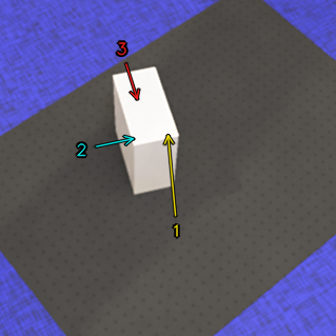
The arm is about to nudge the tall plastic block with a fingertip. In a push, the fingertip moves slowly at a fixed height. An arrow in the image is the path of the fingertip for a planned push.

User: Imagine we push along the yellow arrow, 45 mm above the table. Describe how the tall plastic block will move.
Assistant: It slides, and turns counterclockwise by about 30° (seen from above).
